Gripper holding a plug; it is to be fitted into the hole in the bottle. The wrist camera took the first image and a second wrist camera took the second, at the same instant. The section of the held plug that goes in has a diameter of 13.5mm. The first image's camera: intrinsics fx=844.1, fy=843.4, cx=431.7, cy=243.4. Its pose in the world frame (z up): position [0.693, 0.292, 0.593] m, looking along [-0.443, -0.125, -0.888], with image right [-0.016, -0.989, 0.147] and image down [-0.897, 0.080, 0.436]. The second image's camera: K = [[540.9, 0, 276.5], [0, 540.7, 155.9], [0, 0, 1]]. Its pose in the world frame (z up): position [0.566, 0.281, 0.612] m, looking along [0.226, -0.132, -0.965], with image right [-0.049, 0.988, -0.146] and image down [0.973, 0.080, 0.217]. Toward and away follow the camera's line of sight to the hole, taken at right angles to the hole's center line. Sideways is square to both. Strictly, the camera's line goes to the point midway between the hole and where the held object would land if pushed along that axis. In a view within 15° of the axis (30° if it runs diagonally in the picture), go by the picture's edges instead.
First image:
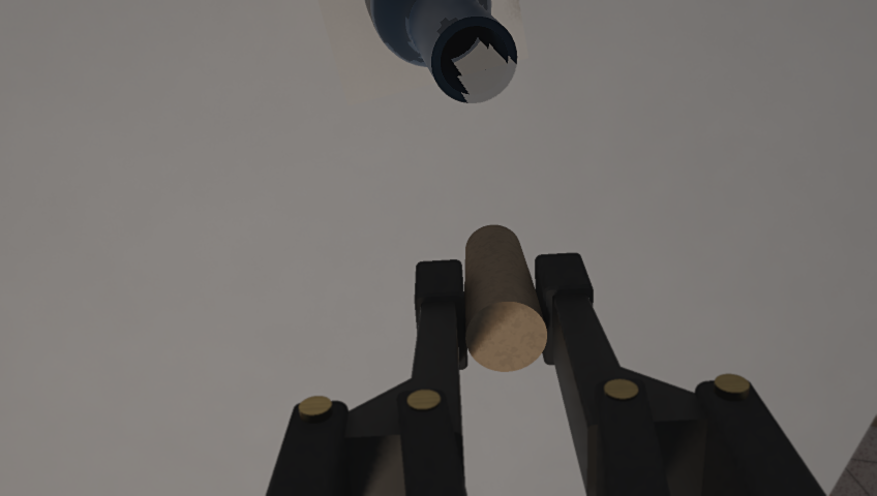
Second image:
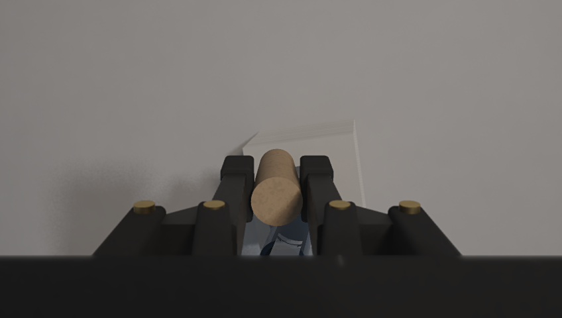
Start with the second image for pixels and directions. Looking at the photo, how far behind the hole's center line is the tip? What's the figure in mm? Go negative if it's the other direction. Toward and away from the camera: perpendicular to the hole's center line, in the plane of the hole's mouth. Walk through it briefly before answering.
The second image: tip at (276, 165), hole at (282, 262)
The first image: tip at (493, 250), hole at (474, 60)
Let g be the gap along the axis, d the offset away from the second image's camera, and s the offset to the right in the second image
s ≈ -15.5 mm
In the second image it looks -30.1 mm out along the axis: 0.42 g + 0.9 d + 0.08 s = -30.1
In the first image it looks 33.5 mm out along the axis: 0.31 g - 0.52 d - 0.8 s = 33.5
Solving: g = 8.0 mm, d = -35.8 mm
Answer: -35.8
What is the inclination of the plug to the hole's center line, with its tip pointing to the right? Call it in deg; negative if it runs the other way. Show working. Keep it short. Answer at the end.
Tip at (276, 165)
30 mm back along its center line: (276, 194)
If it were straight, that would be at (261, 190)
The difference has a component of 15.7 px to the right
At about 3.48 px/mm, that's 15.7 / 3.48 = 4.5 mm
Its tail end leans asin(4.5 / 30) = 9° that way, so its tip points to the left
Answer: -9
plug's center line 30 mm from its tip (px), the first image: (503, 319)
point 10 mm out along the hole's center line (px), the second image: (278, 274)
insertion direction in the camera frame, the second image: [0.15, -0.22, 0.97]
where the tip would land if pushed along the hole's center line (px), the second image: (280, 160)
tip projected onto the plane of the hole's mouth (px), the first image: (485, 233)
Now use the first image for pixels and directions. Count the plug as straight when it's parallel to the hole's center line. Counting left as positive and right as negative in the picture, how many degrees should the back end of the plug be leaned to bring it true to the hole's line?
-7°
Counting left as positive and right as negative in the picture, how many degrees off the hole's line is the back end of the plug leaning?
7°
